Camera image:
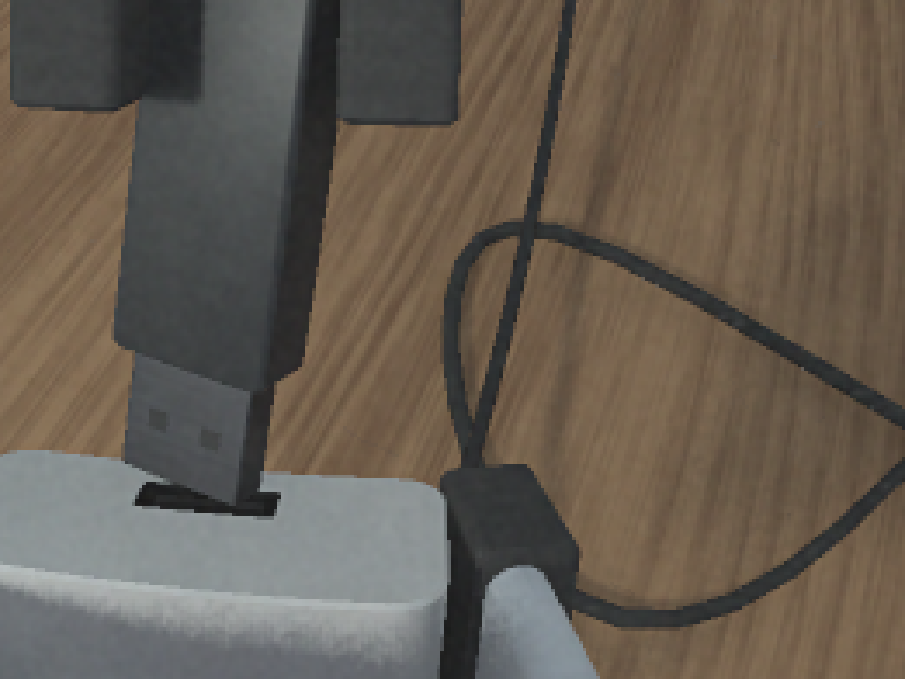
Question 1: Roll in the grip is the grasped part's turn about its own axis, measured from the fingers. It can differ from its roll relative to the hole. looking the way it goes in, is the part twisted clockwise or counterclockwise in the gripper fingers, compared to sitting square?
clockwise
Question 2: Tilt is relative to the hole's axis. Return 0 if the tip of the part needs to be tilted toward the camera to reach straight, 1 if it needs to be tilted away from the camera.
0
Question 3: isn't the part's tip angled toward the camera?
no
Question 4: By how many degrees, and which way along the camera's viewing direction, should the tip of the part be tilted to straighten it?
2° toward the camera
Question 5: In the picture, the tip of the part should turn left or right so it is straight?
right
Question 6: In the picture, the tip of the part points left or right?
left
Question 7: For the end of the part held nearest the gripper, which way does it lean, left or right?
right
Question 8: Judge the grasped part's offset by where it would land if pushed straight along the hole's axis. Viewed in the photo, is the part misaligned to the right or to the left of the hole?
Left
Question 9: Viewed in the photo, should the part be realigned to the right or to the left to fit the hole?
Right
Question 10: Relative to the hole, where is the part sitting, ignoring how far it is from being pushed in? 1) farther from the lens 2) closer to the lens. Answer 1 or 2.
1
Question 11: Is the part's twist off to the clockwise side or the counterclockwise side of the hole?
clockwise
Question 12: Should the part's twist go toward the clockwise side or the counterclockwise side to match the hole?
counterclockwise
